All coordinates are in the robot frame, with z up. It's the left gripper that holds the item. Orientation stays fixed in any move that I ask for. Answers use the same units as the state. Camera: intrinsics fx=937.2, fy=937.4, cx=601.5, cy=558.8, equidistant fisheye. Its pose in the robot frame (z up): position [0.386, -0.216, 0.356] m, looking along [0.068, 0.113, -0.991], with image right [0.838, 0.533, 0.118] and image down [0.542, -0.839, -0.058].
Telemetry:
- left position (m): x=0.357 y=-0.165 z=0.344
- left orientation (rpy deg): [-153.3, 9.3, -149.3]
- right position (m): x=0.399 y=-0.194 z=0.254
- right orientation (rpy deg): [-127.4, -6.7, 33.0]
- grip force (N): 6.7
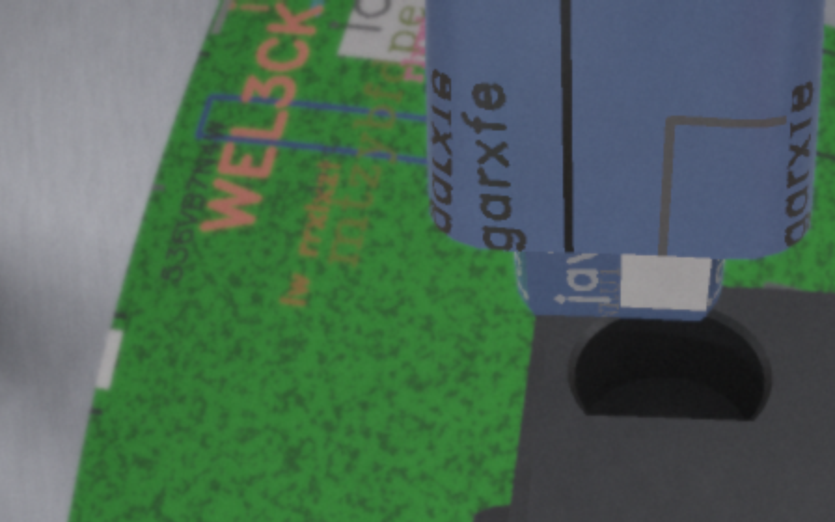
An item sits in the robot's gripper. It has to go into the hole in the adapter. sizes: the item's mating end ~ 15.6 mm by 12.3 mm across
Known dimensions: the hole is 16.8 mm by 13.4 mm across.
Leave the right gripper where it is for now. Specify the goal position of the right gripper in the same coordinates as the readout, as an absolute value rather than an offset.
x=0.399 y=-0.194 z=0.254

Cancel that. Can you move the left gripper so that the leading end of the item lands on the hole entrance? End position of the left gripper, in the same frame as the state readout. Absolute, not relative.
x=0.364 y=-0.165 z=0.333

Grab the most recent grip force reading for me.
6.7 N
